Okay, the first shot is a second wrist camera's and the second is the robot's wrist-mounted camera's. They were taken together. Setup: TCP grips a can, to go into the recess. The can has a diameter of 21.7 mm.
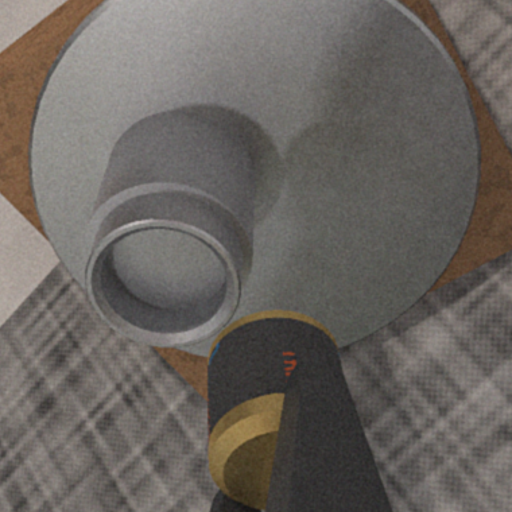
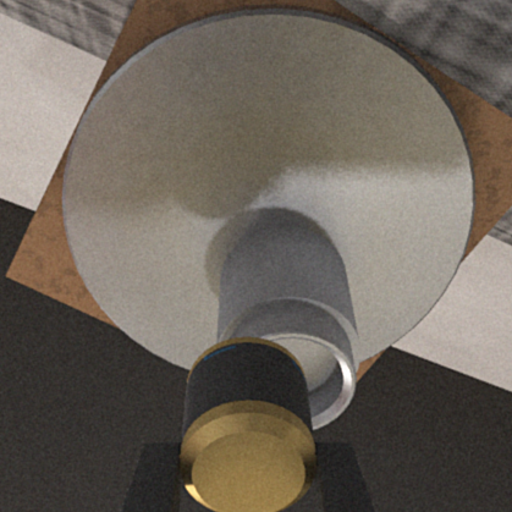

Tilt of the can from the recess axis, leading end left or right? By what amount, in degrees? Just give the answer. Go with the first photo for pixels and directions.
Left, 4°

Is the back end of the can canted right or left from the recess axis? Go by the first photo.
Right

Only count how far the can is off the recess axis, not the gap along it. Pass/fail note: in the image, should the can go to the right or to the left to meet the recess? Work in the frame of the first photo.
To the left

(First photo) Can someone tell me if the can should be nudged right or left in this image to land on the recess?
It should be nudged left.

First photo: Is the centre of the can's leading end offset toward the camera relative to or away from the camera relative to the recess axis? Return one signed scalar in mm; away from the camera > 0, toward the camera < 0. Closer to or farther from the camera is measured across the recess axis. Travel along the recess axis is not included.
-3.3

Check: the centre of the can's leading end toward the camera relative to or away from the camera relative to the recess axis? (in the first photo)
Toward

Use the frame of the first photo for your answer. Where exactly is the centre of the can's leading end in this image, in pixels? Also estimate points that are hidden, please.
(272, 353)

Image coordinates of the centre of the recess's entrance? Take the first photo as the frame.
(163, 288)

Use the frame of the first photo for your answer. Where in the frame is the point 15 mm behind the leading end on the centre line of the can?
(279, 418)

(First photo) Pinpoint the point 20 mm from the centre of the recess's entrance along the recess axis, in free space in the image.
(151, 356)

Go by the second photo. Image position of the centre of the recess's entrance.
(290, 386)

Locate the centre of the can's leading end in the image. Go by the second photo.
(246, 381)

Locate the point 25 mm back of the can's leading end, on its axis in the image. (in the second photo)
(248, 472)

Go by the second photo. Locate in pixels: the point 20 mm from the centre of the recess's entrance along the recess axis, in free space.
(294, 450)

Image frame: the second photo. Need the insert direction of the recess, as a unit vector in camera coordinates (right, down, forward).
[0.00, -0.61, 0.79]

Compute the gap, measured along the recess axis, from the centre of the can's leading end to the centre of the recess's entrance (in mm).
20.5 mm

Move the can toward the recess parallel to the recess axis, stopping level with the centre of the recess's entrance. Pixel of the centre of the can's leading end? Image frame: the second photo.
(246, 317)

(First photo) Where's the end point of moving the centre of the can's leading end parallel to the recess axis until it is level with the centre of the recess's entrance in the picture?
(272, 283)

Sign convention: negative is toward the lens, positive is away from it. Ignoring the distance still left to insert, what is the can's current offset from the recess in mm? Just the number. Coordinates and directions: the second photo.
-18.5

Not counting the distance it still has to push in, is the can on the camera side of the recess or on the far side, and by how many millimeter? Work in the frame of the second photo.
On the camera side, 18.5 mm.
